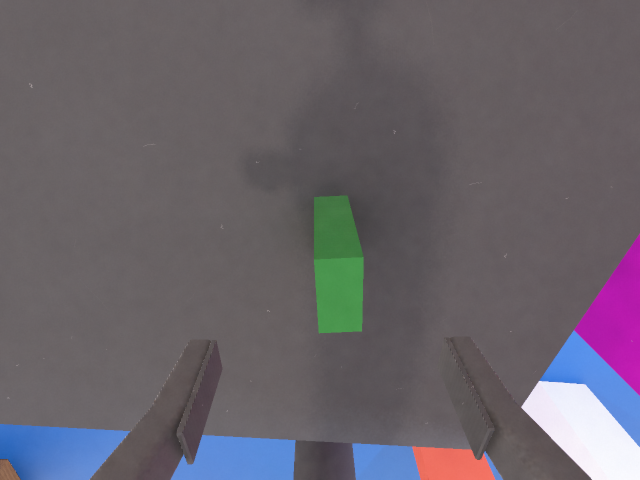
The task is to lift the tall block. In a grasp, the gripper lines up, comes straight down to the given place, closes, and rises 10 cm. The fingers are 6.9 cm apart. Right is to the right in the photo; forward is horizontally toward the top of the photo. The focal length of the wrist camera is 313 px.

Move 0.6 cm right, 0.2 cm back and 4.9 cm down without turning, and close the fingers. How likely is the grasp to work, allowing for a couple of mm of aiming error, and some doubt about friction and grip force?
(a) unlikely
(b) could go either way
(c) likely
b

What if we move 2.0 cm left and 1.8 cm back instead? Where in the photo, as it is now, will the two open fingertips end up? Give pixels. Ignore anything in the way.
(168, 391) and (372, 389)

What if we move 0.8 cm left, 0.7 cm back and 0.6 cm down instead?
(203, 355) and (405, 353)

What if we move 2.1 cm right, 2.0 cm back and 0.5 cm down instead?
(291, 381) and (483, 378)
